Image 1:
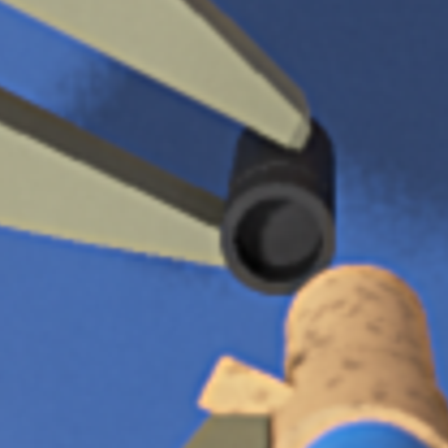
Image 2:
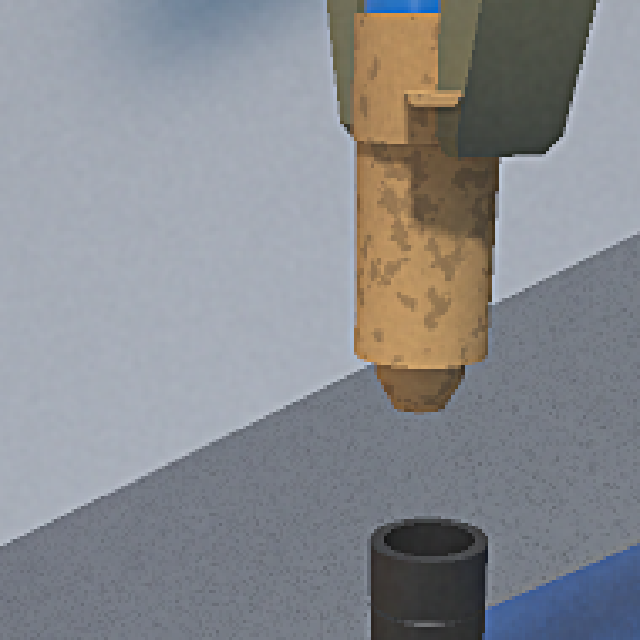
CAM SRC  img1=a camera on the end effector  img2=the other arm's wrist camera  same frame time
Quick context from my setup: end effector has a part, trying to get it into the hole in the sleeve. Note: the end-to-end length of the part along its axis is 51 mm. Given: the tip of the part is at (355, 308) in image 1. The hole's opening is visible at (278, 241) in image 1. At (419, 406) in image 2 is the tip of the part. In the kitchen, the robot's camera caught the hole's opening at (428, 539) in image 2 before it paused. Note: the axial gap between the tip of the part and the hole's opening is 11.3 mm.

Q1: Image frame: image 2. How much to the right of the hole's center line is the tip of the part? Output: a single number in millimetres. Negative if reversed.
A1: -1.3
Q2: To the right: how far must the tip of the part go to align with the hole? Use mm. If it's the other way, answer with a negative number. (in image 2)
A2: 1.3
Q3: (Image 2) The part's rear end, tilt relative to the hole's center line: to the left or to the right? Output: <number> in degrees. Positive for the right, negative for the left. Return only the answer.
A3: 1
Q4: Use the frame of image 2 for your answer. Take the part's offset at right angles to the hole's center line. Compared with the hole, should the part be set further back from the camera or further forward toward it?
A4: Further forward
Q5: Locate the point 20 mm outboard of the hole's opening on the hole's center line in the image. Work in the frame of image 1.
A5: (272, 315)
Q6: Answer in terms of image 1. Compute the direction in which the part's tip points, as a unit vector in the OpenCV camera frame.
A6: [0.01, -0.50, 0.86]
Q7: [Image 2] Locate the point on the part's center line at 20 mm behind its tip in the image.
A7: (426, 195)
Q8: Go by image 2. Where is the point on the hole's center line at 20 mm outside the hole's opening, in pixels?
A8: (433, 337)
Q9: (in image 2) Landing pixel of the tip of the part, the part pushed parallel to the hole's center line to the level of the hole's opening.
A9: (417, 510)
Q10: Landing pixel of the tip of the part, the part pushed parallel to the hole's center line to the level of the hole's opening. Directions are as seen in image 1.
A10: (353, 267)
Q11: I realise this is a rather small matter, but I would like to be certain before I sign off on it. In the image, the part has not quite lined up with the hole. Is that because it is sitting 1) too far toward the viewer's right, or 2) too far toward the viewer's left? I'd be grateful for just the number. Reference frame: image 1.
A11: 1
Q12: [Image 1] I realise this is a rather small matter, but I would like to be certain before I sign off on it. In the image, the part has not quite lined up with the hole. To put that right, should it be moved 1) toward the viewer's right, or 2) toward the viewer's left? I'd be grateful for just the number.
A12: 2
